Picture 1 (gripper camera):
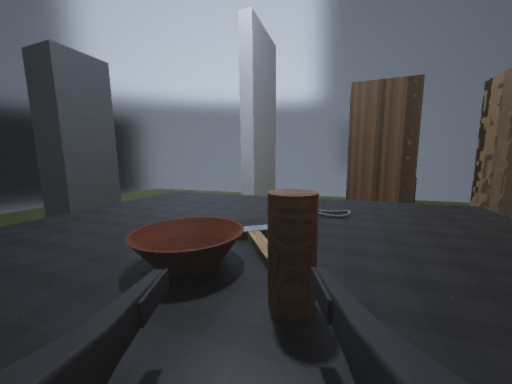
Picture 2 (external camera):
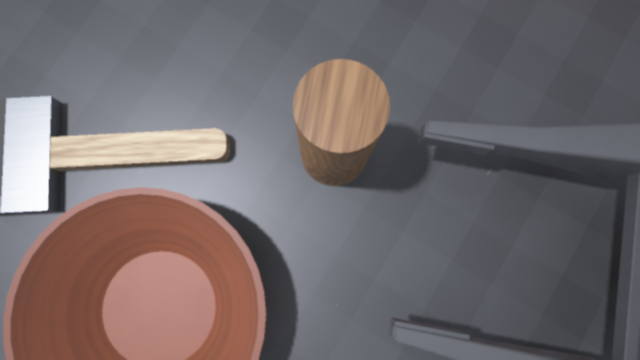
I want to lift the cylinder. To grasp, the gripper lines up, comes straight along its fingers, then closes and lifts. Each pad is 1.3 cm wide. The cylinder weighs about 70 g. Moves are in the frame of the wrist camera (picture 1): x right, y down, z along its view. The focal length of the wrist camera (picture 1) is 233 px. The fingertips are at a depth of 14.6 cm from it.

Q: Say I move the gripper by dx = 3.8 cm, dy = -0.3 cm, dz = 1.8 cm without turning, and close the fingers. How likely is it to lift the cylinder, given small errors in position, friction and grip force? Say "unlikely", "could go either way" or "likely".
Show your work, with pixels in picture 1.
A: Open fingertips: (232, 263) and (357, 262)
Their height above the table: 4.8 cm
Way in: clear.
Between the pads: nothing. They close 0.4 cm short of it.
Answer: unlikely
